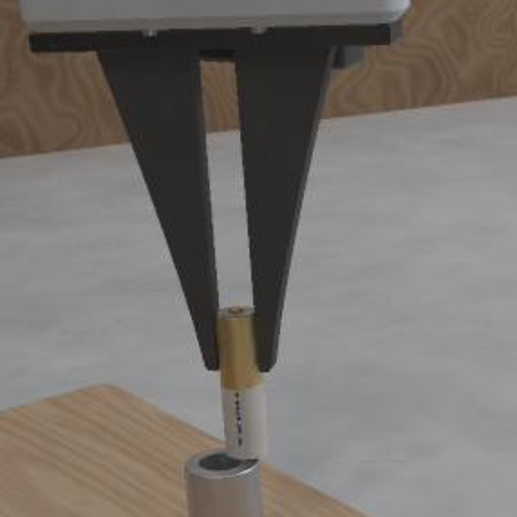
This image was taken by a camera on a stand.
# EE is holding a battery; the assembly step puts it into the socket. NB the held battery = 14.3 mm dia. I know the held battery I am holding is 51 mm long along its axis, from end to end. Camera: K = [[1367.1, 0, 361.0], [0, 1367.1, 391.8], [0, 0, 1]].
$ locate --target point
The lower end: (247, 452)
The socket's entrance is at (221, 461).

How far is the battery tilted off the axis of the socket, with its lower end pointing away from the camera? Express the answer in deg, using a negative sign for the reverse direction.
-1
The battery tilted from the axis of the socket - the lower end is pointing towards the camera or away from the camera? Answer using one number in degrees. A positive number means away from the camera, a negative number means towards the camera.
-1
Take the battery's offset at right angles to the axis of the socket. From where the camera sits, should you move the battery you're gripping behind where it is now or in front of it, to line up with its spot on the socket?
In front
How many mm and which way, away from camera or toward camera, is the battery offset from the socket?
3.6 mm away from the camera.
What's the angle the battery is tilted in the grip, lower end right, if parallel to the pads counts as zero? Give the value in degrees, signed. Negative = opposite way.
0
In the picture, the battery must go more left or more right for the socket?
More left
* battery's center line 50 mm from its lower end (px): (236, 311)
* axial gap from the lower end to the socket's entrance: 1.1 mm
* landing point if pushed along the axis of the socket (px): (247, 455)
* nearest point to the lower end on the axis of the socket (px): (220, 458)
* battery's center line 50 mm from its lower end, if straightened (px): (236, 312)
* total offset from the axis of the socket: 9.7 mm
